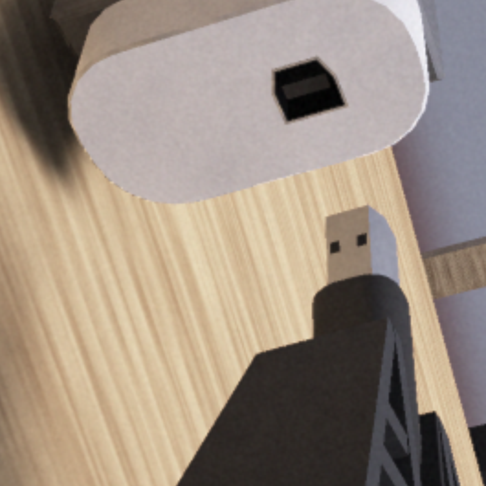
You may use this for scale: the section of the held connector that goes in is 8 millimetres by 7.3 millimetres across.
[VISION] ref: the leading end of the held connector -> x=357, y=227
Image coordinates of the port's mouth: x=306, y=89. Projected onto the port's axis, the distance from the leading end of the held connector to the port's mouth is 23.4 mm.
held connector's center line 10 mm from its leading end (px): x=360, y=288
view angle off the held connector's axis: 48 degrees
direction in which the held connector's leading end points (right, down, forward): [-0.07, -0.82, 0.56]
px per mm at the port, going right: 7.3
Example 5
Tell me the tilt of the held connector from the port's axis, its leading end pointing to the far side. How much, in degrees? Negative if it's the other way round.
-8
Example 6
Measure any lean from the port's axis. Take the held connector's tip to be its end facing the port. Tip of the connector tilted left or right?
Left
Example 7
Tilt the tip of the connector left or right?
Right
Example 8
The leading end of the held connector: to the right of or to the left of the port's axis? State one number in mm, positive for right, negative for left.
6.9
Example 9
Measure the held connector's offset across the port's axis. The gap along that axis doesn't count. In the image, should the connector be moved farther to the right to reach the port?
No
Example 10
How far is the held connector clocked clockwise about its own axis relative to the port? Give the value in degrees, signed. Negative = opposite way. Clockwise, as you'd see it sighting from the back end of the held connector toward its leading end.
-2
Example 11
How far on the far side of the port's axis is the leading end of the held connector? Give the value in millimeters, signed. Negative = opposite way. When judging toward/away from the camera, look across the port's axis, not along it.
4.9
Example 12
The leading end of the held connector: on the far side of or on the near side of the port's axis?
far side
